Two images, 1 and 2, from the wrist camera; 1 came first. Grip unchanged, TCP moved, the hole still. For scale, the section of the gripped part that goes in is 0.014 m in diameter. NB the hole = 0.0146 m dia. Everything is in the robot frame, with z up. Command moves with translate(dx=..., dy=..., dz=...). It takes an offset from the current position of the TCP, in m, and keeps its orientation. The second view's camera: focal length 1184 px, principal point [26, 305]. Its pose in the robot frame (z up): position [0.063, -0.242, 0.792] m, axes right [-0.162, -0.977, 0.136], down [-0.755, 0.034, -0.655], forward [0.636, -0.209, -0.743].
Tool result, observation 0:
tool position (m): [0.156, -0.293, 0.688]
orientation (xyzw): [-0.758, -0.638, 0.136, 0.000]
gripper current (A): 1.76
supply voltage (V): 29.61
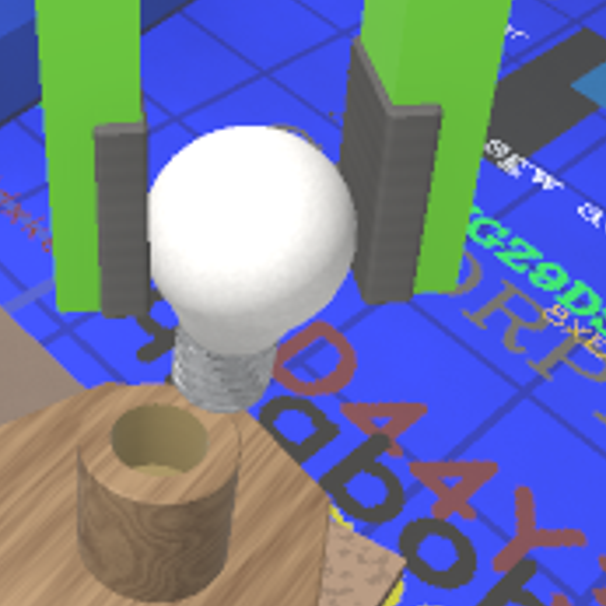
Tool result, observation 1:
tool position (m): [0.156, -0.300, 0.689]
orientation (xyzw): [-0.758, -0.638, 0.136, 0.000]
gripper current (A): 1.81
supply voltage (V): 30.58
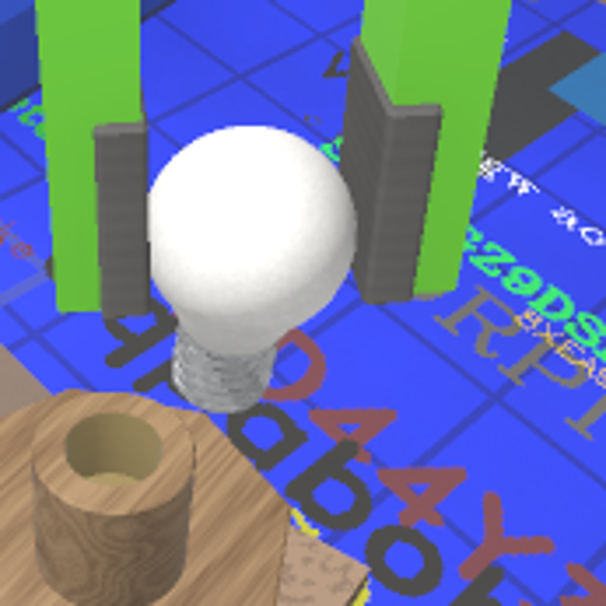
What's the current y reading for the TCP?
-0.300 m
